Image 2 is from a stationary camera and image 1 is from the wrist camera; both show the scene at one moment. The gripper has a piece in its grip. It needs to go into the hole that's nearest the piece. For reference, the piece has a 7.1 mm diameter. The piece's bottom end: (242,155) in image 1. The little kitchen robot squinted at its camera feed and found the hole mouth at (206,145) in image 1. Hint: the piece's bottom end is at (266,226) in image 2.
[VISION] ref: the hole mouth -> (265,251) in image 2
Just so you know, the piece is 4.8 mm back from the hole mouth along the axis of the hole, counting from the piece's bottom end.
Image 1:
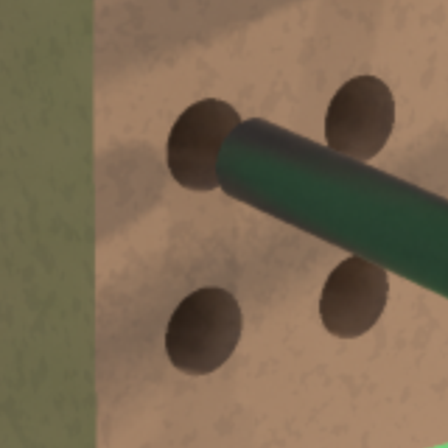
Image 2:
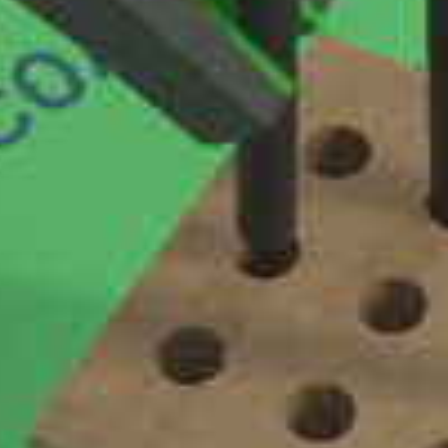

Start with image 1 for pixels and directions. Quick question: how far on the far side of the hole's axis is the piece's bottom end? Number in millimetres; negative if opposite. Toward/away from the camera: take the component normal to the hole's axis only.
0.2

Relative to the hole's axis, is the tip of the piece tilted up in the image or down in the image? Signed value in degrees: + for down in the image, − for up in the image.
-2

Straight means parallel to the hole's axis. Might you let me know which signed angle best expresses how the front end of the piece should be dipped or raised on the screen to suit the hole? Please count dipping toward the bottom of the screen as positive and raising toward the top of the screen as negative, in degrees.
+2°

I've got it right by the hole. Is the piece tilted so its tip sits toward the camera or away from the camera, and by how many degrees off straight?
Tip toward the camera, 8°

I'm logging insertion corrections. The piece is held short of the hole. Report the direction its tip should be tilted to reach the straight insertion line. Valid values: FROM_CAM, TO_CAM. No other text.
FROM_CAM
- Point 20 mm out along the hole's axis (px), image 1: (352,202)
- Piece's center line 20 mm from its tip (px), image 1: (413,232)
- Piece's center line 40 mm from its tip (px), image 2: (265,40)
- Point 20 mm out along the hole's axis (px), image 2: (256,143)
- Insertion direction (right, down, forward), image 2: [0.00, 0.67, 0.74]
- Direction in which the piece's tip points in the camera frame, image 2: [-0.05, 0.56, 0.82]
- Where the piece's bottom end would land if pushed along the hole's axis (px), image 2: (268,251)
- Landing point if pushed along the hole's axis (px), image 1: (209,142)
